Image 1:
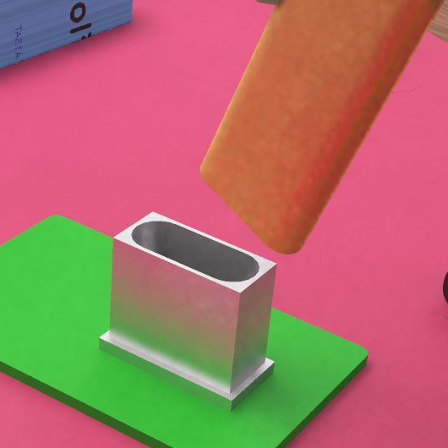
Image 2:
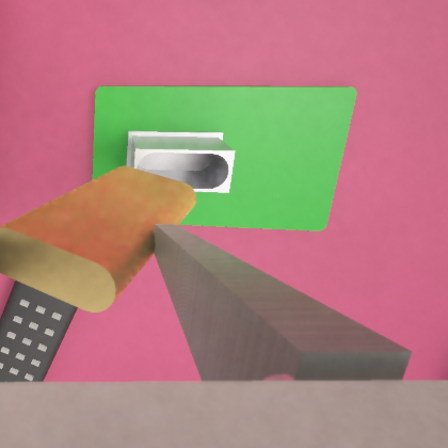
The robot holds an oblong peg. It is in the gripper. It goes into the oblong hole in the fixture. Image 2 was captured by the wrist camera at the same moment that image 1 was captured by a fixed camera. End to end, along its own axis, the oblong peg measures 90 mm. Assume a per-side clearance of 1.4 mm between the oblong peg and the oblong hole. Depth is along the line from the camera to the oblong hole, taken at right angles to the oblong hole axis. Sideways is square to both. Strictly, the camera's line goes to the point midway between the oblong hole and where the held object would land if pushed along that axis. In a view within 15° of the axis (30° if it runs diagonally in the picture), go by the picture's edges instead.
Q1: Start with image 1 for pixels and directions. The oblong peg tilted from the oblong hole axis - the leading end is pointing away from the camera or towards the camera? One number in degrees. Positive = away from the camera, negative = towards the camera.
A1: 13

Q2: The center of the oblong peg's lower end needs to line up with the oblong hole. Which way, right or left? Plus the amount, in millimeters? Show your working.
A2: Leading end at (251, 205), oblong hole at (194, 250)
Gap along the axis ≈ 17.8 mm
Pushed straight in, it lands at (245, 263)
Its miss has a component of 51.8 px right
Scale that way ≈ 3.76 px/mm
Offset = 51.8 / 3.76 = 13.8 mm
Final answer: Left, 13.8 mm

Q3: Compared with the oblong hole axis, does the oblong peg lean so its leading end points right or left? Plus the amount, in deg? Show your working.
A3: Leading end at (251, 205)
50 mm back along its center line: (326, 60)
If it were straight, that would be at (270, 24)
The difference has a component of 57.8 px right
At about 4.25 px/mm, that's 57.8 / 4.25 = 13.6 mm
Its rear end leans asin(13.6 / 50) = 16° that way, so its leading end points left
Final answer: Left, 16 deg

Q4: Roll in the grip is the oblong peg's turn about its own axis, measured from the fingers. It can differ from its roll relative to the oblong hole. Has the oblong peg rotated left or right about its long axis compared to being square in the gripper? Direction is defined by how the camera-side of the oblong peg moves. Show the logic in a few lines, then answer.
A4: Across its leading end, its midline runs from (207, 160) to (296, 251)
Square in the fingers, that would run from (199, 165) to (304, 246)
So it's rolled about 11° left
Final answer: Left

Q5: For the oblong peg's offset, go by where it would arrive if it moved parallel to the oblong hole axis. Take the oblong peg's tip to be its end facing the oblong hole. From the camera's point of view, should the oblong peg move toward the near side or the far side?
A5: Toward the far side.

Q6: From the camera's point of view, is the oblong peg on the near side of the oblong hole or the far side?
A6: The near side.

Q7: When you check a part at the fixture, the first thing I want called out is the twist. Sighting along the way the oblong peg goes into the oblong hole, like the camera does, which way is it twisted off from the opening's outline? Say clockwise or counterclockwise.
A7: clockwise

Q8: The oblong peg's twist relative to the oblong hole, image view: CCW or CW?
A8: CW
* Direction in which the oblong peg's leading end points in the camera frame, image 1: [-0.37, 0.65, 0.66]
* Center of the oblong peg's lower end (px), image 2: (151, 189)
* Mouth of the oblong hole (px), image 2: (182, 170)
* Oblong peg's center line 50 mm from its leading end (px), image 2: (106, 222)
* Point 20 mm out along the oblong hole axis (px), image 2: (189, 183)
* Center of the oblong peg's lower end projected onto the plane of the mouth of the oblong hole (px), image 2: (148, 177)

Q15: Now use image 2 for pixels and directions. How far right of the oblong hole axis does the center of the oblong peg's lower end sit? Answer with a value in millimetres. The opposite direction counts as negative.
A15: -14.1

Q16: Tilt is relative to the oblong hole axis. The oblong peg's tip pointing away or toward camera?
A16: away
